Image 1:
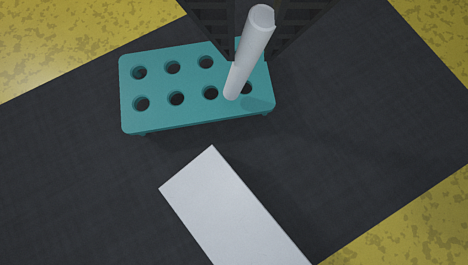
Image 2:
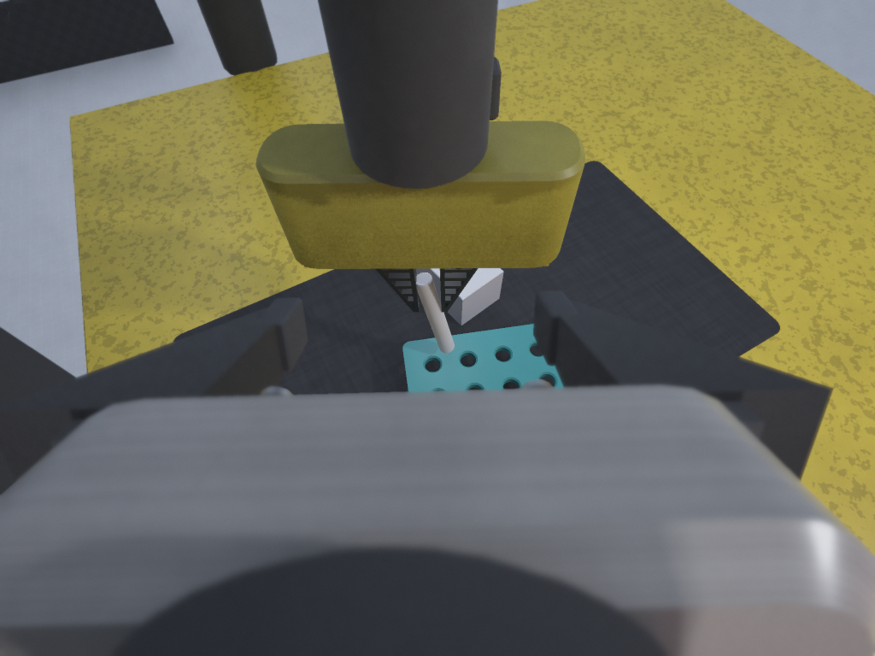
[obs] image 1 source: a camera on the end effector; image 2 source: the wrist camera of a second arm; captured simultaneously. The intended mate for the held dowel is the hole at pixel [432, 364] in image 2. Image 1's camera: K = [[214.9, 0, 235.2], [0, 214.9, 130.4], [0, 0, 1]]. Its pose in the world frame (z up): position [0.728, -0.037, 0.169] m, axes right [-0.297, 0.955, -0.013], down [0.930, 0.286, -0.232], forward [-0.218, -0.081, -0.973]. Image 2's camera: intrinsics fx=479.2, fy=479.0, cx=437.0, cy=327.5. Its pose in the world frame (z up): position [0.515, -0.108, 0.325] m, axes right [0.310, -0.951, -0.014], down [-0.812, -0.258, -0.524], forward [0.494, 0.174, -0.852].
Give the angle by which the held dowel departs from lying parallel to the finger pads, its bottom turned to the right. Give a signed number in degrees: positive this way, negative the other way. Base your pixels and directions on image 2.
10

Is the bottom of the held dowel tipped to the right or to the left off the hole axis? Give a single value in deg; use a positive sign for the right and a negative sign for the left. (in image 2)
11

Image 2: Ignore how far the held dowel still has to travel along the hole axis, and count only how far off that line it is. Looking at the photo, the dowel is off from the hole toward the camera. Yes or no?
No

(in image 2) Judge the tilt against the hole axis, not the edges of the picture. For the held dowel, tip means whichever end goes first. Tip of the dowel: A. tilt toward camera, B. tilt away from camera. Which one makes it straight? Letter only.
B

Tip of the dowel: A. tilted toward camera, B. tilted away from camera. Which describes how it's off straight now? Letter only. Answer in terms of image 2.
A
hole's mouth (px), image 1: (244, 86)
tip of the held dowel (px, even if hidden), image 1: (230, 93)
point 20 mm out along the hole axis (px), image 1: (245, 72)
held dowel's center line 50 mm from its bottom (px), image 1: (247, 54)
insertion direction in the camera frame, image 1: [0.01, 0.23, 0.97]
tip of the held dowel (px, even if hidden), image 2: (447, 347)
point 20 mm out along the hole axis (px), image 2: (432, 350)
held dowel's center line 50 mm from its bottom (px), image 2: (432, 305)
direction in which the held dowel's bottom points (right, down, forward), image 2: [0.20, 0.55, 0.81]
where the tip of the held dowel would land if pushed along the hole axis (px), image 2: (447, 352)
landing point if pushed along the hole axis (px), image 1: (231, 98)
